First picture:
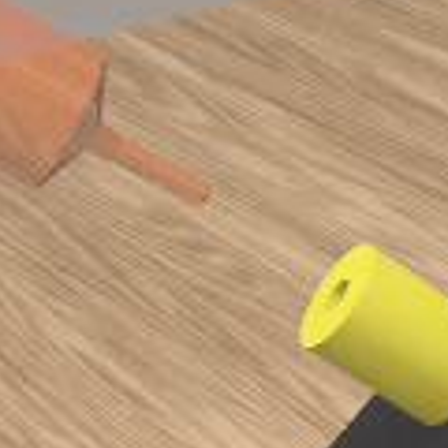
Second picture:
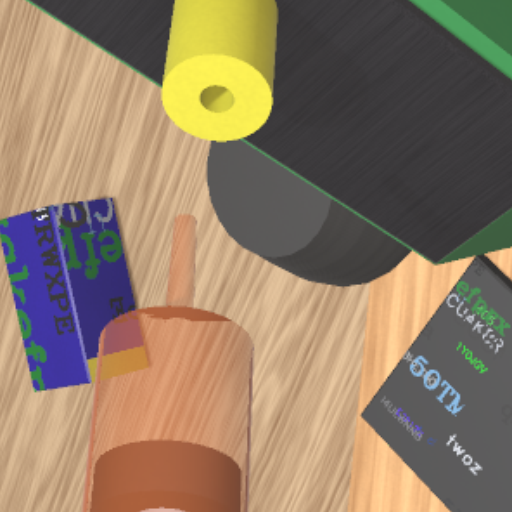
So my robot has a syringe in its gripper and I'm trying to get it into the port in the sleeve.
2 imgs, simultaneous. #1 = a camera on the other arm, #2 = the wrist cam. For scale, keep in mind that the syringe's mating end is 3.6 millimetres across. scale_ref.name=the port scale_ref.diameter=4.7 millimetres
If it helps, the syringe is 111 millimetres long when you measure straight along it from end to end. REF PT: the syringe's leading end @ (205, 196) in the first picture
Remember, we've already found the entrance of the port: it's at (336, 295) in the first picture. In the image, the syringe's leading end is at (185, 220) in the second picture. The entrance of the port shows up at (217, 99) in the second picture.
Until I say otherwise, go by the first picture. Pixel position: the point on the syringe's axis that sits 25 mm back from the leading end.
(26, 98)

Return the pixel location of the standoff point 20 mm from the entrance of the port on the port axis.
(207, 210)

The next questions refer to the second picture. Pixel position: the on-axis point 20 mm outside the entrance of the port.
(206, 201)

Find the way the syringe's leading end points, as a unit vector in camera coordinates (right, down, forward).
[0.00, -0.86, 0.51]

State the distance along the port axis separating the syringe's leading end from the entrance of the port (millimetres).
20 mm

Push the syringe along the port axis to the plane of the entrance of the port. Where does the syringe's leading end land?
(197, 118)

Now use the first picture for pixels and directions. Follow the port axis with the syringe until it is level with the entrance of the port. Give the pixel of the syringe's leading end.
(333, 280)

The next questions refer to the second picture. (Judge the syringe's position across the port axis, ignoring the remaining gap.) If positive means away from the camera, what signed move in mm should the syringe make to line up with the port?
-4 mm

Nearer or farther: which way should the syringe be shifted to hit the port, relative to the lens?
Nearer

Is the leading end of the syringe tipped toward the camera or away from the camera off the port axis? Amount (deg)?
Toward, 9°

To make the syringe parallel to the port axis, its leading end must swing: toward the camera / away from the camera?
Away

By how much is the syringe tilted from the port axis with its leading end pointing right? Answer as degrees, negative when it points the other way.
-2

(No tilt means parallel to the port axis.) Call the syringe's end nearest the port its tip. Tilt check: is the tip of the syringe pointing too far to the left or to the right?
left

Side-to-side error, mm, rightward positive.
-2 mm
